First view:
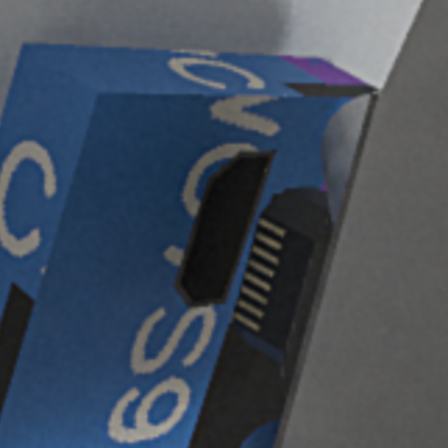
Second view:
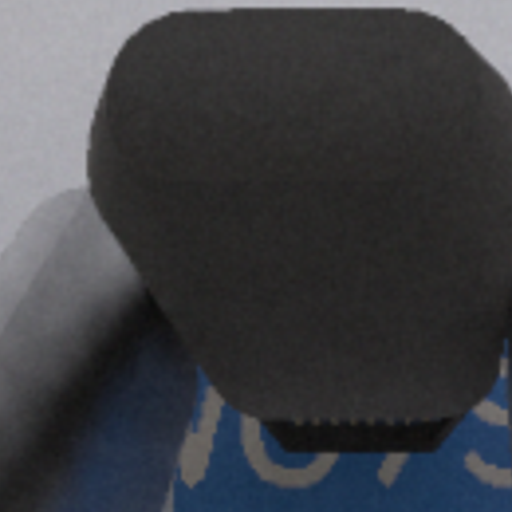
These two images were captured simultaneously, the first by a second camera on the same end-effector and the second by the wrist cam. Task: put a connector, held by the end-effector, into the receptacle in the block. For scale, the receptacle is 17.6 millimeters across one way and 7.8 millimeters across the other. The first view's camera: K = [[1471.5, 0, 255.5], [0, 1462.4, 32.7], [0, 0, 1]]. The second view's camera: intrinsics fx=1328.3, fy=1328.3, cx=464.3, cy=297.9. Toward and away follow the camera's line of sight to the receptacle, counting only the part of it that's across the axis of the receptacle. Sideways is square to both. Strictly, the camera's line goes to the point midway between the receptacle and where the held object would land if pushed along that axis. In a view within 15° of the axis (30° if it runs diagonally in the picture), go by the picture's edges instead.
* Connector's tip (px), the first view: (268, 263)
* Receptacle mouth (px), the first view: (221, 230)
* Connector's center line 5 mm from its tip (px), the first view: (302, 282)
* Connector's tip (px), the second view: (363, 379)
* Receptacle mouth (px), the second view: (361, 400)
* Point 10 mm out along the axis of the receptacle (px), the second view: (364, 371)
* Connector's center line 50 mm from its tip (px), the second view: (295, 98)
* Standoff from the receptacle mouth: 7.7 mm
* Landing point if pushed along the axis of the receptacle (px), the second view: (361, 401)
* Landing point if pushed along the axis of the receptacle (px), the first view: (220, 230)
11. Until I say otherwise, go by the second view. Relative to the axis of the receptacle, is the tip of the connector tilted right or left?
Right
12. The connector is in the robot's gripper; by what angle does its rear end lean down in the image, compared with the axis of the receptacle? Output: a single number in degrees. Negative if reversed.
-1
